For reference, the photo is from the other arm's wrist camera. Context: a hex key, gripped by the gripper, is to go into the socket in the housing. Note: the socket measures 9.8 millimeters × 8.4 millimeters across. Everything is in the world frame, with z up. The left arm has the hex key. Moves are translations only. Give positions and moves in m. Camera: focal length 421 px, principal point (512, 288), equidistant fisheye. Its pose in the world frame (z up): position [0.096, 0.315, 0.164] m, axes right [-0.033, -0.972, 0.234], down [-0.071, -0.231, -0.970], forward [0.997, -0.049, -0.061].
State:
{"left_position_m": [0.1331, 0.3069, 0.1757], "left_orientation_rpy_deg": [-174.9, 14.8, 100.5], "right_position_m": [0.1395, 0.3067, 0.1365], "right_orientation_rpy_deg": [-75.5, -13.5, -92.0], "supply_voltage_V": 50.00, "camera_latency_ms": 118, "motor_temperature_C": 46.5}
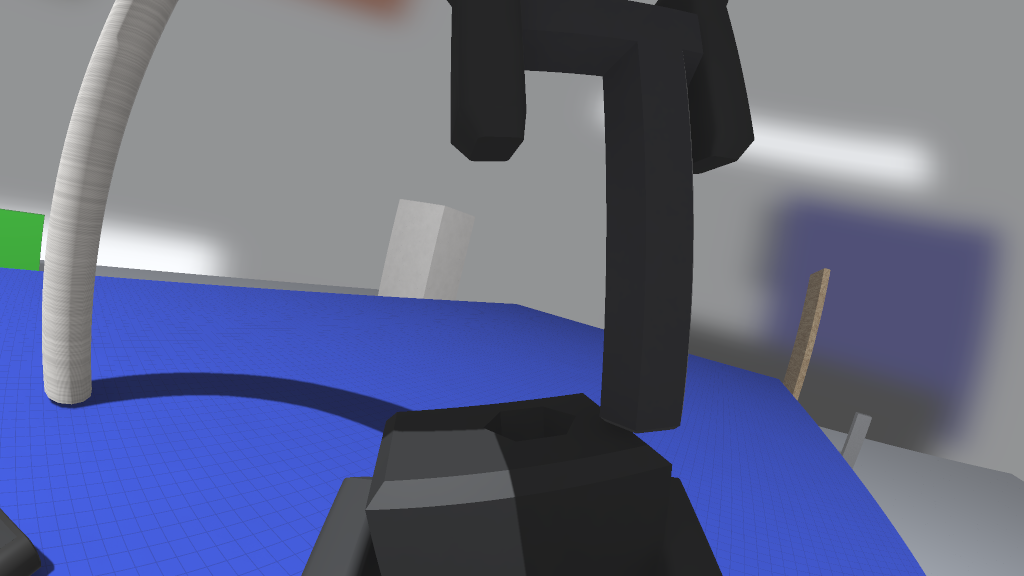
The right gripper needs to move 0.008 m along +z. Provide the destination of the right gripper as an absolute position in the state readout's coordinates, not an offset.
[0.1395, 0.3067, 0.1445]
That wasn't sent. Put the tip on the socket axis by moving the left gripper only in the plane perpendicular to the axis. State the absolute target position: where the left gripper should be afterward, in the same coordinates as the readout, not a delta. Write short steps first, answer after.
Now at [0.1331, 0.3069, 0.1757]
Move by [0.0025, 0.0106, -0.0031]
x: 0.1331 + 0.0025 = 0.1356
y: 0.3069 + 0.0106 = 0.3175
z: 0.1757 - 0.0031 = 0.1726
Answer: [0.1356, 0.3175, 0.1726]
